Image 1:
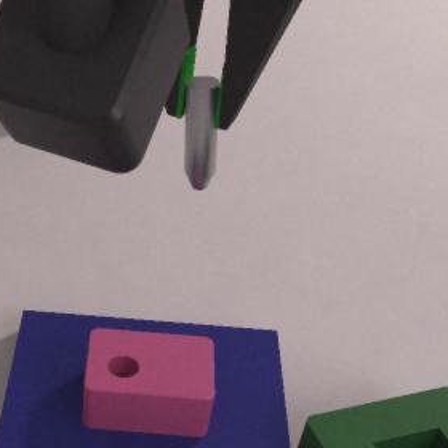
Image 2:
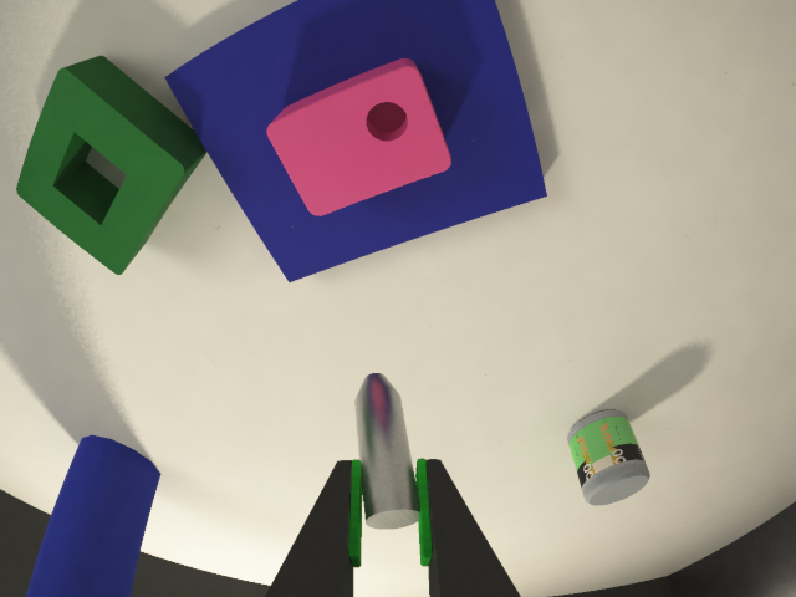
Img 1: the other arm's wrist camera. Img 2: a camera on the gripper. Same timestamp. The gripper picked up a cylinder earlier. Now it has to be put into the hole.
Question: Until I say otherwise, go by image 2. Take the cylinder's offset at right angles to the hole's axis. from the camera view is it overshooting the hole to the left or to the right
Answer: to the left

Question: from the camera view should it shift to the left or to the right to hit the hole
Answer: to the right

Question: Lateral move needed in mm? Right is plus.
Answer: 2.0 mm

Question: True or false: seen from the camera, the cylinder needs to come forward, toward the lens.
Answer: True

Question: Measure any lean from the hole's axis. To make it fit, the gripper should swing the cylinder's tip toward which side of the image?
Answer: Right
